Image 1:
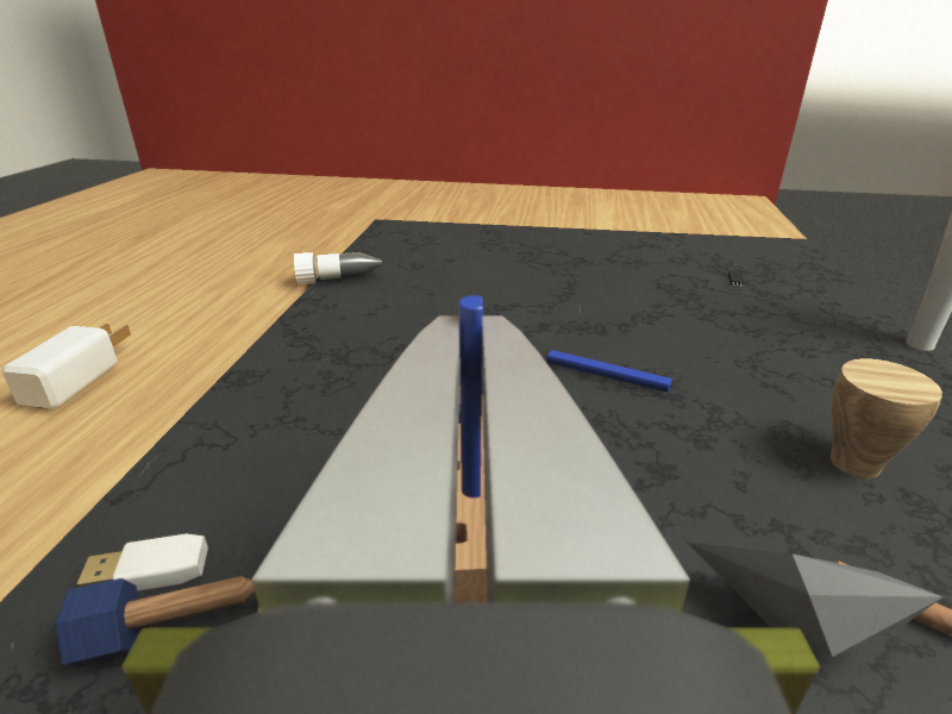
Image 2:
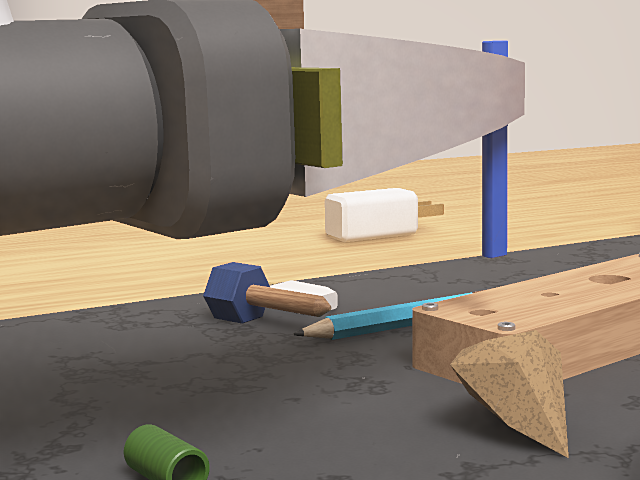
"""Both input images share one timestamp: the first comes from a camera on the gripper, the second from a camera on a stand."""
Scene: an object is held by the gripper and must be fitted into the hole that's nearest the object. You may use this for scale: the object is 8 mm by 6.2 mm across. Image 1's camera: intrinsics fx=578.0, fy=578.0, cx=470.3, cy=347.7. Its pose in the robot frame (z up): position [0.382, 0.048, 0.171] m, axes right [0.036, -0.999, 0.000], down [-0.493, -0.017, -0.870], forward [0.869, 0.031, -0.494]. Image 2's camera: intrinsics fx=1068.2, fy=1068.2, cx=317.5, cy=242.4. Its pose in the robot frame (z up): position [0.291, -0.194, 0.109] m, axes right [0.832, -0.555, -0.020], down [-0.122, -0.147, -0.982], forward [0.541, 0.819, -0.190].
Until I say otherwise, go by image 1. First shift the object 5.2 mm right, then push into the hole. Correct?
No. That move goes the wrong way. Roll the object 3° counterclockwise, as seen from its top. Shift the object 5.2 mm left. Then slide it straight in.
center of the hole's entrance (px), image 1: (457, 532)
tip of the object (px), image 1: (473, 489)
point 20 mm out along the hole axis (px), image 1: (457, 487)
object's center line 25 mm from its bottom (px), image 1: (473, 428)
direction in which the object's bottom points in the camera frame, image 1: [0.00, 0.86, 0.51]
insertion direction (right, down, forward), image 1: [0.00, 0.87, 0.49]
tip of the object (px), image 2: (494, 255)
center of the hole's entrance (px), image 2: (483, 311)
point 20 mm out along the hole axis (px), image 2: (483, 251)
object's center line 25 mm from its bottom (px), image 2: (494, 177)
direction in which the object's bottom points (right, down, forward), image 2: [0.03, 0.98, 0.20]
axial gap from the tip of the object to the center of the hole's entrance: 19.4 mm
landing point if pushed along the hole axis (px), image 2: (494, 315)
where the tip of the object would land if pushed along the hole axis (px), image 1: (473, 532)
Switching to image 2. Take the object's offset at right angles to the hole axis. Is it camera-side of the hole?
Yes.
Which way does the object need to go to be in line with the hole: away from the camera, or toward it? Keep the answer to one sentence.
It needs to go away from the camera.
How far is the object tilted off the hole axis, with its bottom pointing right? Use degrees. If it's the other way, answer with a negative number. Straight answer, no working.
1
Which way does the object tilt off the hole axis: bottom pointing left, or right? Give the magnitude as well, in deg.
1° right
